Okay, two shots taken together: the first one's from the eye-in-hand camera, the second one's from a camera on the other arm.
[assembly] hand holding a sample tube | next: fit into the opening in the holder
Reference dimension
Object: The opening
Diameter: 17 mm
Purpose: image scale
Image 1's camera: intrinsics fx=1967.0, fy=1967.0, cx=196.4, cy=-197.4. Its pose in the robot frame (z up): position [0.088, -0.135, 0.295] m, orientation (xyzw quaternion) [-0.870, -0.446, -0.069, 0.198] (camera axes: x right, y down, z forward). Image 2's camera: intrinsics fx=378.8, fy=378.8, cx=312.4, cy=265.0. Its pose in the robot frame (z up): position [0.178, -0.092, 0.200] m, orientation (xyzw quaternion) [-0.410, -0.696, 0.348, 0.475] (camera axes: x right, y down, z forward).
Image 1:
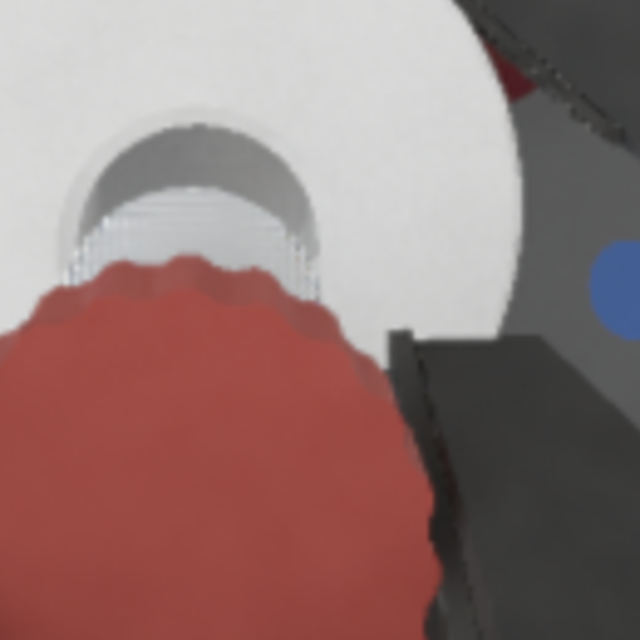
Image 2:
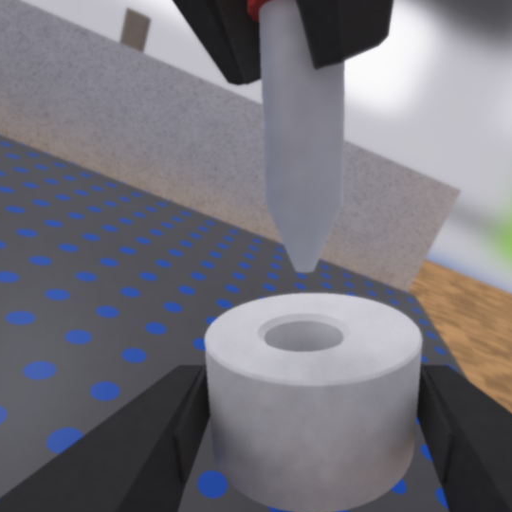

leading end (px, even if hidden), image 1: (194, 280)
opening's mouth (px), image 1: (197, 249)
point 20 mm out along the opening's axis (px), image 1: (193, 306)
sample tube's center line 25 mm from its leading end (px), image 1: (186, 372)
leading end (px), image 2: (304, 270)
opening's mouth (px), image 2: (304, 330)
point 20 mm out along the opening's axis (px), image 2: (303, 237)
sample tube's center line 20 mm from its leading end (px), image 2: (303, 169)
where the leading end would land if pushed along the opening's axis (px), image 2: (304, 330)
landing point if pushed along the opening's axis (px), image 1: (197, 245)
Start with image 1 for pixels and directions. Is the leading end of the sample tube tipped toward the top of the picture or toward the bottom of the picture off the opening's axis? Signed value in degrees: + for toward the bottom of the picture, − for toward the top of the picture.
0
